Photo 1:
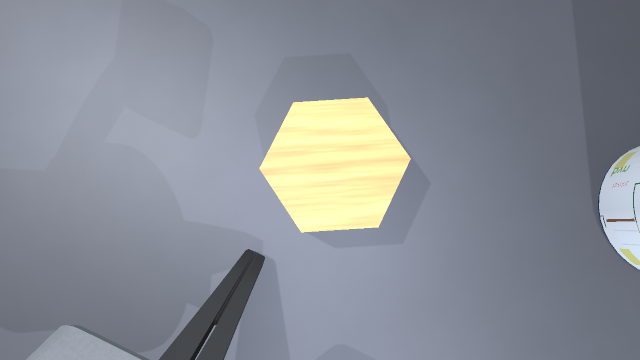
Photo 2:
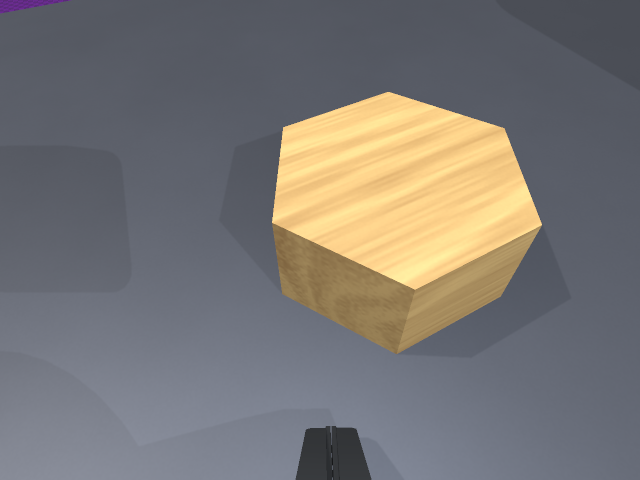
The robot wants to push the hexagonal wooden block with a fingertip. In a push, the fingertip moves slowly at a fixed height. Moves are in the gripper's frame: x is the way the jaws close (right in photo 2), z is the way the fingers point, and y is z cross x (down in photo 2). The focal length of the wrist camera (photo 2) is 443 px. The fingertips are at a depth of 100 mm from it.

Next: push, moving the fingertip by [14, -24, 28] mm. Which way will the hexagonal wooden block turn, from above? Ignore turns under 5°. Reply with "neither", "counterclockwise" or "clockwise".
neither

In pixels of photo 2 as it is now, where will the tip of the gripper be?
[376, 295]
